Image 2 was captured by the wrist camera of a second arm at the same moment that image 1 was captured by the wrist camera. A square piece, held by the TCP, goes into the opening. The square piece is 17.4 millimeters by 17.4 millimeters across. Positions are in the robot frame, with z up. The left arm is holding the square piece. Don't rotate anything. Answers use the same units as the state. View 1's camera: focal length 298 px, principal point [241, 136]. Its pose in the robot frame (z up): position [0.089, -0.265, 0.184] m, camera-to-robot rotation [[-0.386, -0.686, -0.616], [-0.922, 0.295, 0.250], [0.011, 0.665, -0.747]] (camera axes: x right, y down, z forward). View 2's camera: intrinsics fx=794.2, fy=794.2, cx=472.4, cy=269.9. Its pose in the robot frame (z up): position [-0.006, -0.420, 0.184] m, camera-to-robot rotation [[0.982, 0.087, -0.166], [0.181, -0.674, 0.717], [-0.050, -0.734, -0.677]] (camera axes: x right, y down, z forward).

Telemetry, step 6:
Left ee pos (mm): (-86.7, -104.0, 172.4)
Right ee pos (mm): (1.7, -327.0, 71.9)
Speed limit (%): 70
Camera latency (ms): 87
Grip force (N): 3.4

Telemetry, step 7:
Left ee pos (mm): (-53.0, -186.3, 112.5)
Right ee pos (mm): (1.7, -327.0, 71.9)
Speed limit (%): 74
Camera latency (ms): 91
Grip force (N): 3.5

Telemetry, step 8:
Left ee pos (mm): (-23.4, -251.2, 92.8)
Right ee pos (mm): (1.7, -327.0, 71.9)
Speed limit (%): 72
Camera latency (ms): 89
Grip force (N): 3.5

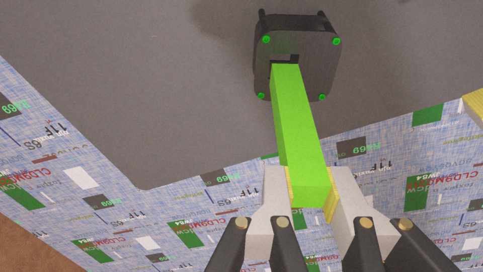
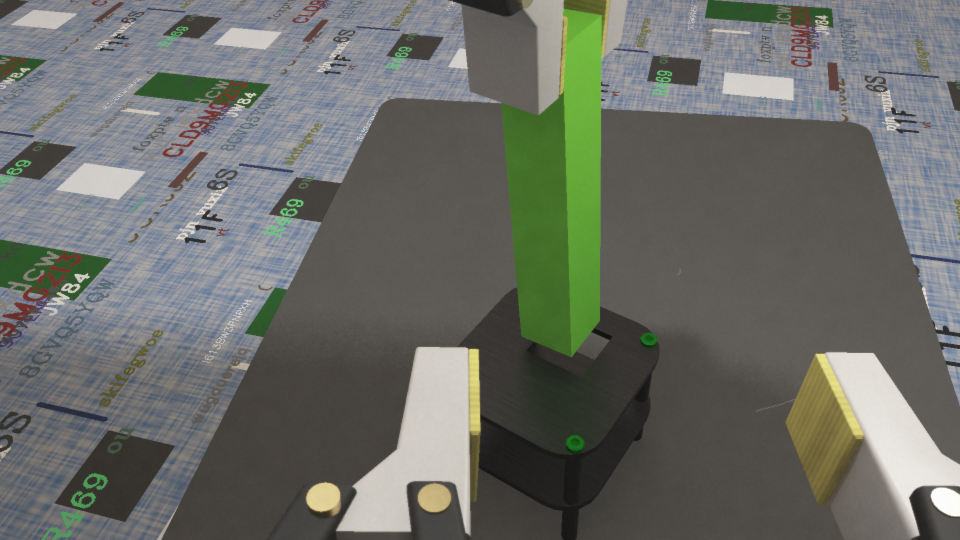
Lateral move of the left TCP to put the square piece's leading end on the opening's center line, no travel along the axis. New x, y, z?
(-20.4, -252.6, 92.8)

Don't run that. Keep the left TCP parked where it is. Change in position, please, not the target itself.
(0.0, 0.0, 0.0)

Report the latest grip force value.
3.5 N
